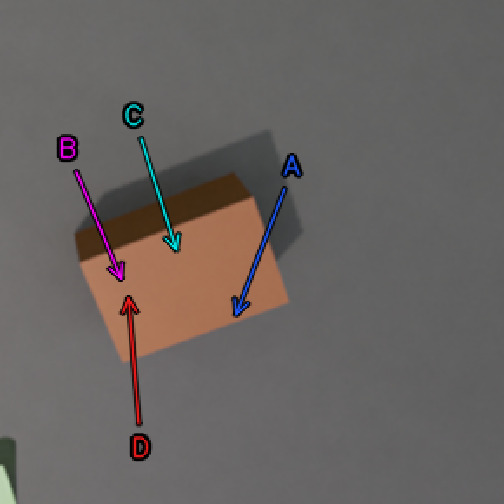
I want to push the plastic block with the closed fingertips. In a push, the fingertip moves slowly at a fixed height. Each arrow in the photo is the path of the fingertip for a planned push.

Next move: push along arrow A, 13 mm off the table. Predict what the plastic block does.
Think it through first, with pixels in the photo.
The push goes from (284, 188) to (236, 314).
In the photo, it goes mostly down.
The center of mass is at (178, 266).
The push's line passes right of the center of mass.
Pushing down, right of the center of mass, turns it clockwise.
Answer: It slides, and turns clockwise by about 30° (seen from above).
